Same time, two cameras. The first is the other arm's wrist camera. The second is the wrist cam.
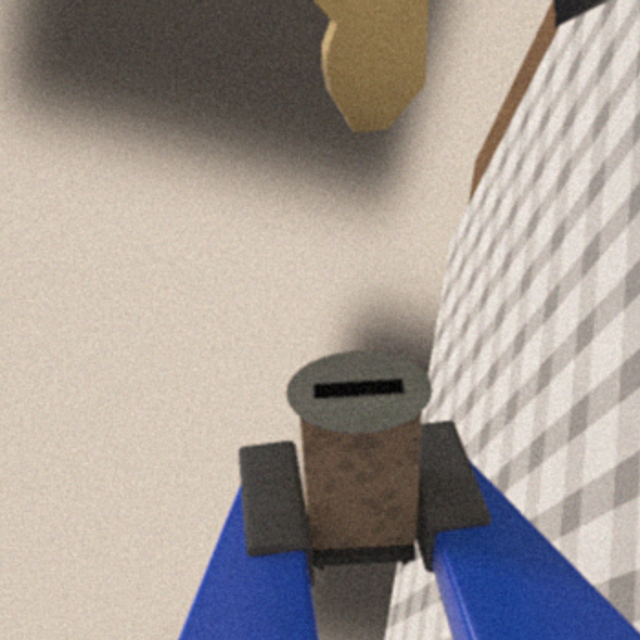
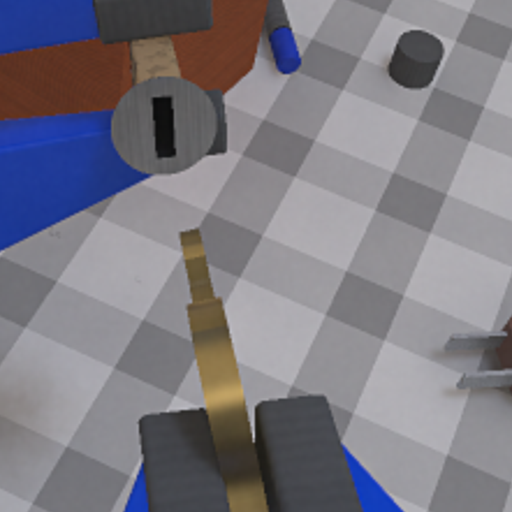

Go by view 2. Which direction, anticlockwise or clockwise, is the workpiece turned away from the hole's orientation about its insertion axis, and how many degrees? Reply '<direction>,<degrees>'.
anticlockwise,8
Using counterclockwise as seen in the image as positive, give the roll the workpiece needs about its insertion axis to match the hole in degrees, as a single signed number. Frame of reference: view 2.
-8
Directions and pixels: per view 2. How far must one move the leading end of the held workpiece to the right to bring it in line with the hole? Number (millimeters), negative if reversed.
-0.4
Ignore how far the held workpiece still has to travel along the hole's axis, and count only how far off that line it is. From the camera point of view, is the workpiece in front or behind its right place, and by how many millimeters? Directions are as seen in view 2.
Behind, 1.2 mm
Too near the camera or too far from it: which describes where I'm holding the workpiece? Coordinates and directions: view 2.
Too far from it.
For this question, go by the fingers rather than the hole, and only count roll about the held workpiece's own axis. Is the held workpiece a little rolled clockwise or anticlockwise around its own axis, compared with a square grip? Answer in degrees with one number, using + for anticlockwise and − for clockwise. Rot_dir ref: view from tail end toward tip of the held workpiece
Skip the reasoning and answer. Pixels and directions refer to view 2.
8
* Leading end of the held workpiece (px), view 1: (367, 127)
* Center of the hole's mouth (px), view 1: (358, 389)
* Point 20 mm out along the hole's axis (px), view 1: (355, 193)
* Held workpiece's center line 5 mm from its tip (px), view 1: (367, 59)
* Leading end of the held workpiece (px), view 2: (190, 239)
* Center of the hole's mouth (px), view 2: (164, 127)
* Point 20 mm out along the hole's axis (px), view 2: (180, 207)
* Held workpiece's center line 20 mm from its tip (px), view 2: (214, 347)
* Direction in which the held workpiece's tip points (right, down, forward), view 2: [-0.11, -0.71, 0.69]
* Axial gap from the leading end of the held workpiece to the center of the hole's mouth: 25.2 mm
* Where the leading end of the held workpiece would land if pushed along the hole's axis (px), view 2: (168, 135)
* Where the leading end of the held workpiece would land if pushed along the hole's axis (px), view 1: (369, 385)
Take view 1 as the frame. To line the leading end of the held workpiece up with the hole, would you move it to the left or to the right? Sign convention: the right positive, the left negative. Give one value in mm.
-1.1
